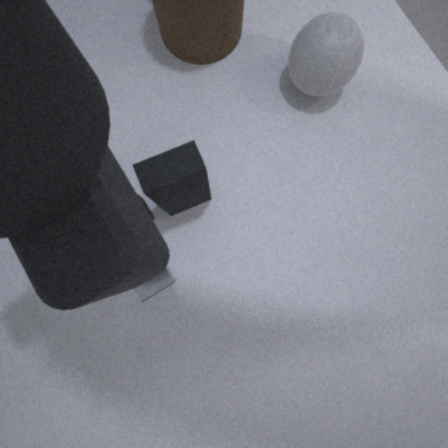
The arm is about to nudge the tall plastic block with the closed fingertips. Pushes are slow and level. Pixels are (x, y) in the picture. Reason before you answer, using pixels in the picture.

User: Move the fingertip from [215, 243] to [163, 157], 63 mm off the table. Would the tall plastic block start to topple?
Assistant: Center of mass: [180, 185]
The push is 63 mm up, and the edge of the base is 10 mm past the center of mass.
Tipping takes table friction over about 0.2, and most tables have more.
Answer: Yes.
